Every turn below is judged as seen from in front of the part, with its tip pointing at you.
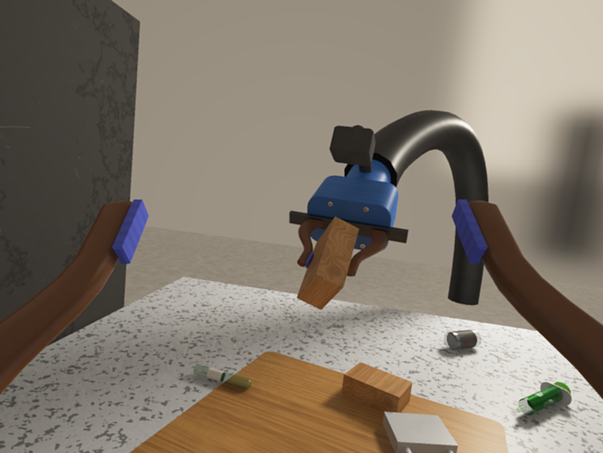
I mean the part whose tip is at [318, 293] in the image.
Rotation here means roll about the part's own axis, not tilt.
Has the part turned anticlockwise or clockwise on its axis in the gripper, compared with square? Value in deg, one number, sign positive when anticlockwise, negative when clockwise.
-27
